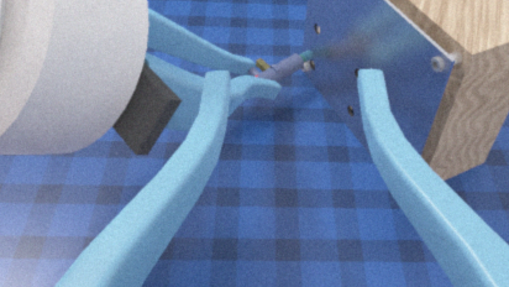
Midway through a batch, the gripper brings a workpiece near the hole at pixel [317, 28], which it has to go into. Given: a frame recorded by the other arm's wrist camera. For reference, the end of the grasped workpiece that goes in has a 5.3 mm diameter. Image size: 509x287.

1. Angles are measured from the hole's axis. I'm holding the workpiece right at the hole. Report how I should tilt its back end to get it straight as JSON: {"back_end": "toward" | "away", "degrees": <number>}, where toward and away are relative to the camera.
{"back_end": "away", "degrees": 10}

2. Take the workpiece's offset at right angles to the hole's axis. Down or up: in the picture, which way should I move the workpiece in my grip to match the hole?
up

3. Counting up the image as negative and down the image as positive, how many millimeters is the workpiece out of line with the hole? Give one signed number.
+12.4 mm

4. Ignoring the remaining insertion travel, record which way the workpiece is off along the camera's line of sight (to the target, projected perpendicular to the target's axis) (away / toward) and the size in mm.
Away, 15.0 mm

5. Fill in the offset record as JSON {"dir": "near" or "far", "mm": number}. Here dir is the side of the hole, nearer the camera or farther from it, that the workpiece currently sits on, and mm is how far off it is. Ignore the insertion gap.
{"dir": "far", "mm": 15.0}

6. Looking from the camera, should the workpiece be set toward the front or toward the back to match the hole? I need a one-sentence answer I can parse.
It should be set toward the front.

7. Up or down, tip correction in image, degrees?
Down 11°

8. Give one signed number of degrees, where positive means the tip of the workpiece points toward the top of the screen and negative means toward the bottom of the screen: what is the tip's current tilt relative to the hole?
11

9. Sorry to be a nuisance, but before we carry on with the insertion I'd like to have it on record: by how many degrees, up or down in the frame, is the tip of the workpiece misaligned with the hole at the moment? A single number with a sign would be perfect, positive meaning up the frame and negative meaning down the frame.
+11°
